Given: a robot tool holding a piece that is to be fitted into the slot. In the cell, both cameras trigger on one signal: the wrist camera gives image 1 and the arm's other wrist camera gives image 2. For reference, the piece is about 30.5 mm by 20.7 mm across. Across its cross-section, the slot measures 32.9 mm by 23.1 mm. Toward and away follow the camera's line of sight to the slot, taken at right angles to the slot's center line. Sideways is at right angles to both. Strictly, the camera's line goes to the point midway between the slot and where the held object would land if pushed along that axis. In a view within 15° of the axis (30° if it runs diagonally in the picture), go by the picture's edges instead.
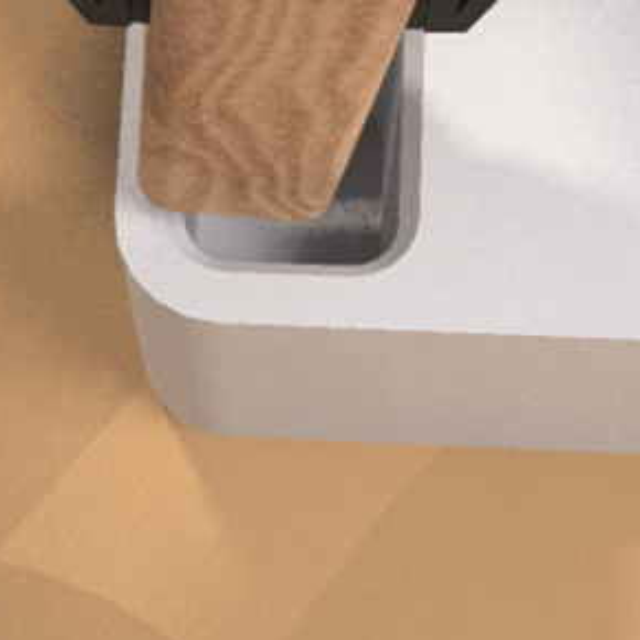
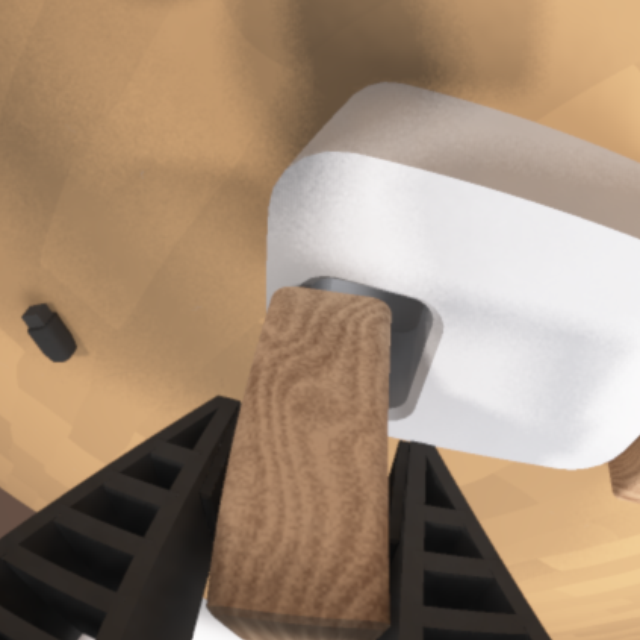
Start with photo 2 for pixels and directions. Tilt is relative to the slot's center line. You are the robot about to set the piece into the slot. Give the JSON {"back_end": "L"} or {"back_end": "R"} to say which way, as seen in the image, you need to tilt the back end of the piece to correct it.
{"back_end": "L"}

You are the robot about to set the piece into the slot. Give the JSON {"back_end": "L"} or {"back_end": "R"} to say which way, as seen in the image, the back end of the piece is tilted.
{"back_end": "R"}

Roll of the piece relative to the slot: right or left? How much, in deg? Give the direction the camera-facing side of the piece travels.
1° left

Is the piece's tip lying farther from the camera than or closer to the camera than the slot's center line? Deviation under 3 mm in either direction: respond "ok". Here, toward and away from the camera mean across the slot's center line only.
ok

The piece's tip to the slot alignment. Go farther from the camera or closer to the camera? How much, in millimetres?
1 mm farther
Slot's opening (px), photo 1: [296, 112]
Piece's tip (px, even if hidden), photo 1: [238, 86]
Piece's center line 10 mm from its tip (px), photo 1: [250, 33]
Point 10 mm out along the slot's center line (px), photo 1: [299, 61]
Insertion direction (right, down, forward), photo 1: [0.02, 0.18, 0.98]
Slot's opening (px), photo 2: [359, 359]
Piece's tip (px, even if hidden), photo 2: [326, 350]
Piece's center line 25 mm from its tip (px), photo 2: [311, 471]
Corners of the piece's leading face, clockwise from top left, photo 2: [276, 284], [389, 300], [367, 401], [278, 390]
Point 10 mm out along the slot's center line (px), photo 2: [348, 400]
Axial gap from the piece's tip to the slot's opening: 1 mm
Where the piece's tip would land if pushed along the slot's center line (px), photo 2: [328, 344]
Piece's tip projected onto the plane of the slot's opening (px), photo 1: [238, 93]

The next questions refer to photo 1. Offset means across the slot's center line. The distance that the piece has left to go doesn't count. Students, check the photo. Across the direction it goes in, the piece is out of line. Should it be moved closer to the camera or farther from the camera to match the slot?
Closer
